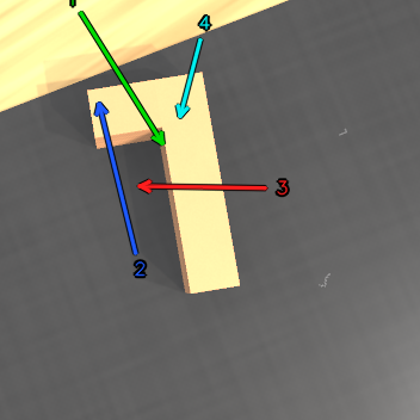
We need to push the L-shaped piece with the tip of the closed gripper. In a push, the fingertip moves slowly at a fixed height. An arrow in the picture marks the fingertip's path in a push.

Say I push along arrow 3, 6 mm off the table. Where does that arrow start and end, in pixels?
From (265, 188) to (140, 186)

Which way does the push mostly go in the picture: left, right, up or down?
left

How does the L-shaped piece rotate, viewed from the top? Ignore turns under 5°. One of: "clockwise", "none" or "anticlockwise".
clockwise
